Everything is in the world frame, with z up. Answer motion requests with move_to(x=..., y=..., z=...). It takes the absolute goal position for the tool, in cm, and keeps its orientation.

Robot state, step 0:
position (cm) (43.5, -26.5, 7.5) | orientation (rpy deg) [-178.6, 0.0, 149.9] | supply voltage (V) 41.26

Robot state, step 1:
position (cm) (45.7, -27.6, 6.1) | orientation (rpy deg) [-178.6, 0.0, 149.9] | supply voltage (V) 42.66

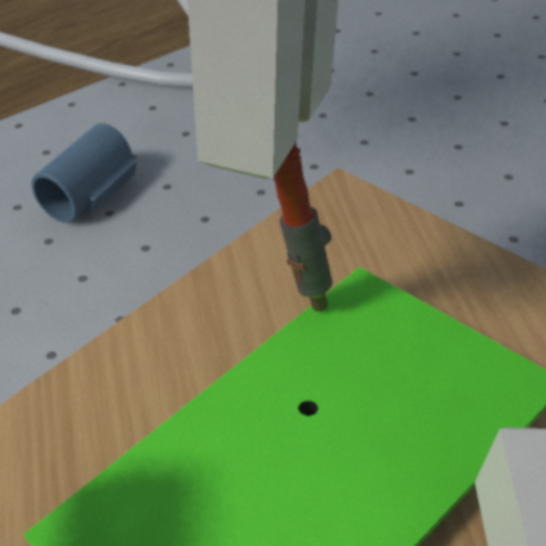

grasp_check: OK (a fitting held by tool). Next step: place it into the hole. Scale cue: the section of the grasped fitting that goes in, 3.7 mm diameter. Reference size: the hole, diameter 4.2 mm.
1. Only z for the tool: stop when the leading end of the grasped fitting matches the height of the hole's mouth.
move_to(x=45.7, y=-27.6, z=6.0)

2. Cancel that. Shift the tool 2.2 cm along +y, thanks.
move_to(x=45.7, y=-25.4, z=6.1)
